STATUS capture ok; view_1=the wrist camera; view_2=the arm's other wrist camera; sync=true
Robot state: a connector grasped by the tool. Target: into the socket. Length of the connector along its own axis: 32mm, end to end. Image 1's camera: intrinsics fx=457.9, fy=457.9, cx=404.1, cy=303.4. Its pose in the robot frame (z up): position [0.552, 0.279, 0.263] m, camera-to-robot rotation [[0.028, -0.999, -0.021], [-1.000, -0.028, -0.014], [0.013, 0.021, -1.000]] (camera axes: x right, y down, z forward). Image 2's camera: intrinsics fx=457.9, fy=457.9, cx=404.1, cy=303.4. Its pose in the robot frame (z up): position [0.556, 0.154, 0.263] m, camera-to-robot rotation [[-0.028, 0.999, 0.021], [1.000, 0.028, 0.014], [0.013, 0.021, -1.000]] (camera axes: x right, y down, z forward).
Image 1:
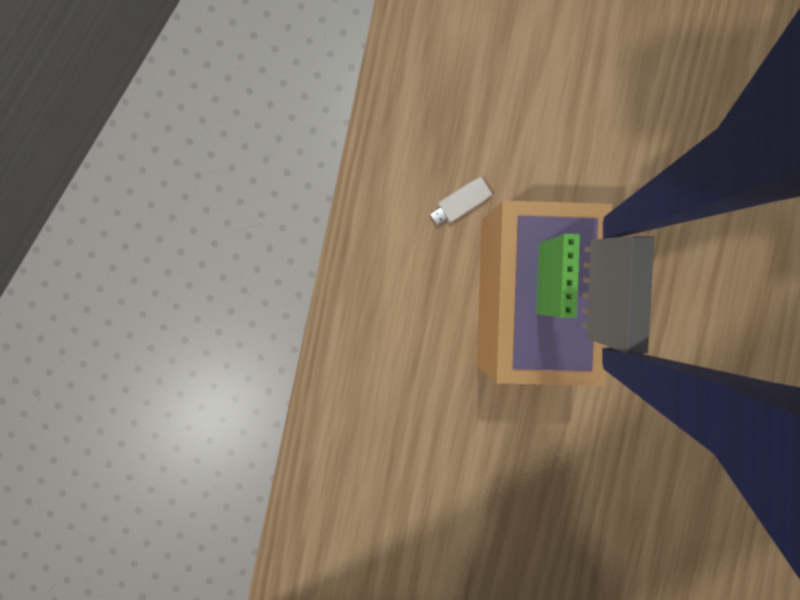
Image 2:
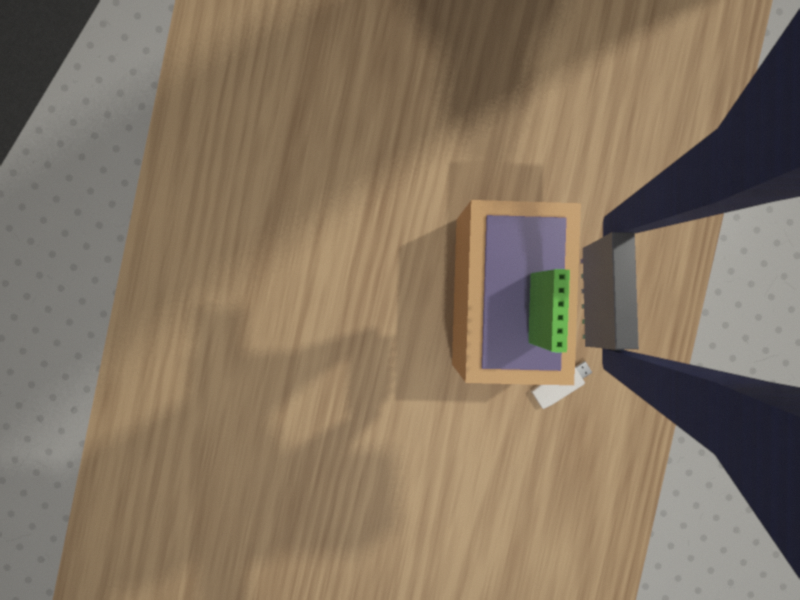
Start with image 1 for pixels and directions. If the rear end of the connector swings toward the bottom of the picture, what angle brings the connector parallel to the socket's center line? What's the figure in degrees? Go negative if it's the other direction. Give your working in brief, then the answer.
Leading end at (585, 287)
30 mm back along its center line: (636, 295)
If it were straight, that would be at (630, 286)
The difference has a component of 9.4 px toward the bottom of the picture
At about 3.68 px/mm, that's 9.4 / 3.68 = 2.6 mm
Its rear end leans asin(2.6 / 30) = 5° that way, so its leading end points toward the top of the picture
So: -5
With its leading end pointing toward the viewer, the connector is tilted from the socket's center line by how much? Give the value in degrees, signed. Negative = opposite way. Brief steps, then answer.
Leading end at (585, 287)
30 mm back along its center line: (636, 295)
If it were straight, that would be at (630, 286)
The difference has a component of 5.5 px away from the viewer
At about 3.66 px/mm, that's 5.5 / 3.66 = 1.5 mm
Its rear end leans asin(1.5 / 30) = 3° that way, so its leading end points toward the viewer
So: 3
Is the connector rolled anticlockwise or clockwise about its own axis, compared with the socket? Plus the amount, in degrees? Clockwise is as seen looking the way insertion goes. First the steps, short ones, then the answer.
Across its leading end, its midline runs from (583, 327) to (586, 247)
Matched to the socket, that would run from (582, 327) to (588, 247)
So it's rolled about 2° anticlockwise
So: anticlockwise, 2°
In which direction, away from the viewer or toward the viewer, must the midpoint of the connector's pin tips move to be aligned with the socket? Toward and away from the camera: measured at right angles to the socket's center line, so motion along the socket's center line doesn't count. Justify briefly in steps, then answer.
Image 1: leading end at (585, 287), socket at (570, 275)
Image 2: leading end at (583, 298), socket at (560, 310)
Let g be the gap along the axis, d the offset away from image 1's camera, and s the offset downward in image 1
s ≈ 4.5 mm
In image 1 it looks 4.4 mm out along the axis: 0.35 g + 0.93 d - 0.03 s = 4.4
In image 2 it looks 6.8 mm out along the axis: 0.34 g - 0.93 d - 0.16 s = 6.8
Solving: g = 17.5 mm, d = -1.7 mm
So: away
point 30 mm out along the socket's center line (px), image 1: (606, 272)
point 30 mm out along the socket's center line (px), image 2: (595, 314)
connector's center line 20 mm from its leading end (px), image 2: (607, 294)
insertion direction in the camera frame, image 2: [-0.01, -0.02, 1.00]
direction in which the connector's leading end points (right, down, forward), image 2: [0.04, 0.06, 1.00]
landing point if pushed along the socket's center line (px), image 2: (564, 298)
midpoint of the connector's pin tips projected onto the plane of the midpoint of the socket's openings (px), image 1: (566, 288)
